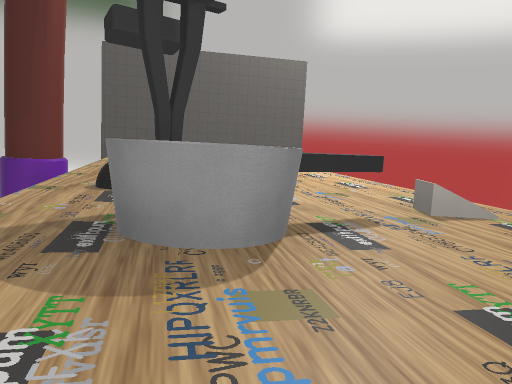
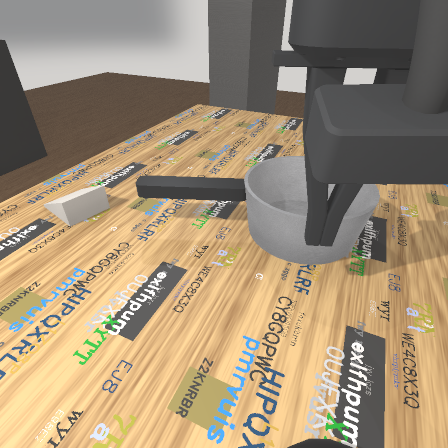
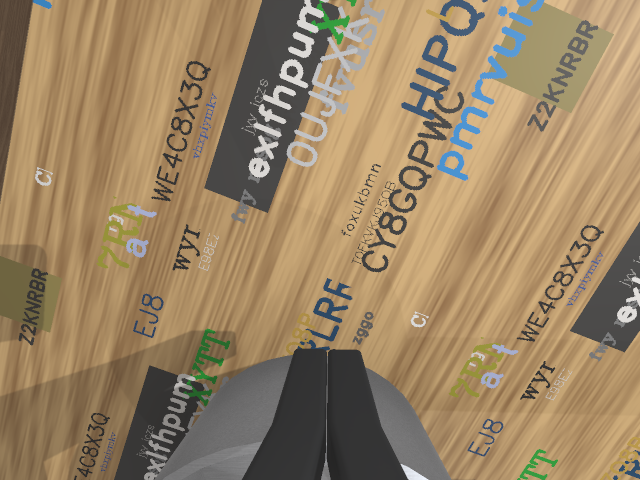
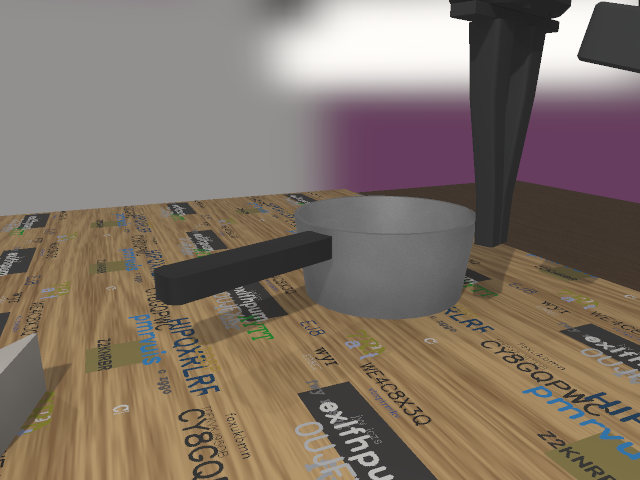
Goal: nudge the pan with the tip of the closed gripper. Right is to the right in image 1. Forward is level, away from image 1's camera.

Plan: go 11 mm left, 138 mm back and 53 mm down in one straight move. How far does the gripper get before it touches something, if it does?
About 24 mm
